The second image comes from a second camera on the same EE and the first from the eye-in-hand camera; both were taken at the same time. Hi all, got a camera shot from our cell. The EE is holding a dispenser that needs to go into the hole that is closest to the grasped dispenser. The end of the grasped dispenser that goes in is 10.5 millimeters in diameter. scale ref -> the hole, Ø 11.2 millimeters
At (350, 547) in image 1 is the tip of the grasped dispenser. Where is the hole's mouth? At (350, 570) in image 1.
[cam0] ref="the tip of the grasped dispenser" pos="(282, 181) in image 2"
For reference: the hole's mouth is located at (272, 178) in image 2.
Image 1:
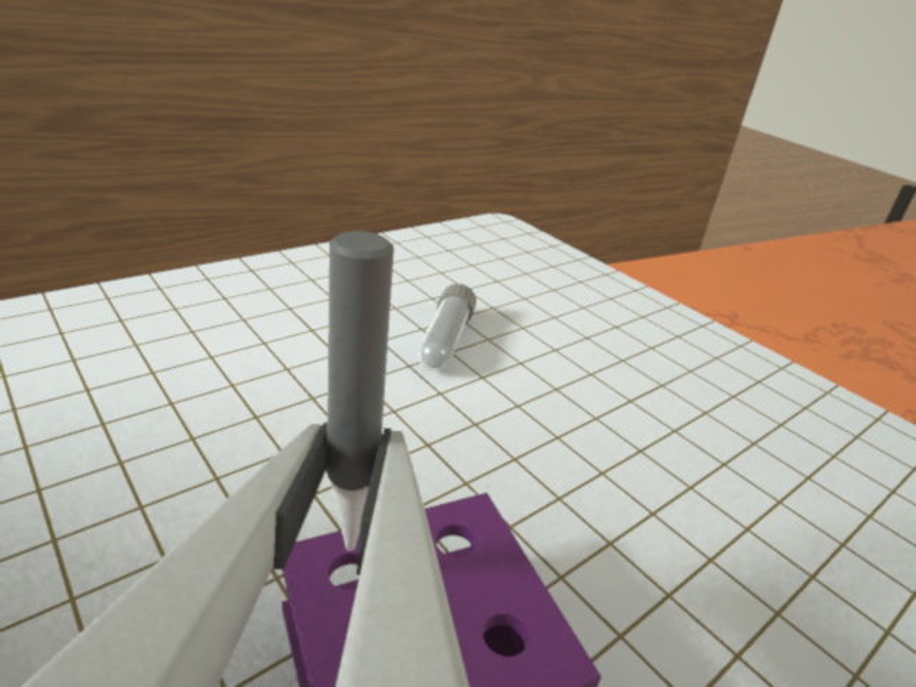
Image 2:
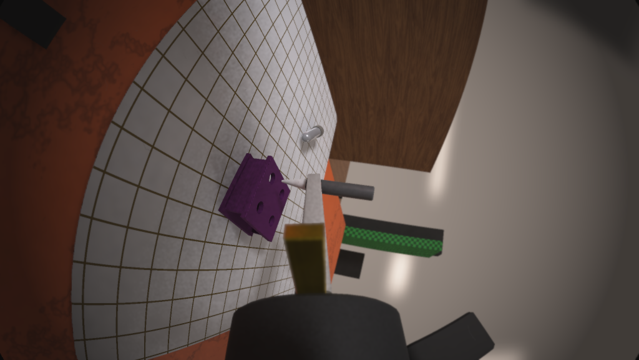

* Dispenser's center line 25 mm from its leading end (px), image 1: (353, 469)
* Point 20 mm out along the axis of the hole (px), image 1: (352, 516)
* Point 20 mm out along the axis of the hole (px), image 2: (292, 181)
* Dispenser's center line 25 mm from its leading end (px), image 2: (308, 184)
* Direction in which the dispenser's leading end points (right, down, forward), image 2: [-0.96, -0.13, 0.24]
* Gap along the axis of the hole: 0.0105 m
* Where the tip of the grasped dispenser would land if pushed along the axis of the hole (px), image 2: (271, 179)
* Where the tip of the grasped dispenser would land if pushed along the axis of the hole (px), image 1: (349, 575)

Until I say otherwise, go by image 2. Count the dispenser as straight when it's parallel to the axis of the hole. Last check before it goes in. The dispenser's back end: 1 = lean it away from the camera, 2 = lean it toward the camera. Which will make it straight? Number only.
2

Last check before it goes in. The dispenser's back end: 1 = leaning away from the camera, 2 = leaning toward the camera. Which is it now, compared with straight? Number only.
1

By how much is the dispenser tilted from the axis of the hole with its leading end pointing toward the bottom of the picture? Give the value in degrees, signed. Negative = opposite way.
1.1

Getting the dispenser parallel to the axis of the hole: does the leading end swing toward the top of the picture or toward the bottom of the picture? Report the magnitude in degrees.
Up, 1.1°

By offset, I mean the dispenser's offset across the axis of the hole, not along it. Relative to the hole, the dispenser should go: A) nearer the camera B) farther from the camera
B

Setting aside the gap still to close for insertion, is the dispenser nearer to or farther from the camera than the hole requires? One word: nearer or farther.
nearer
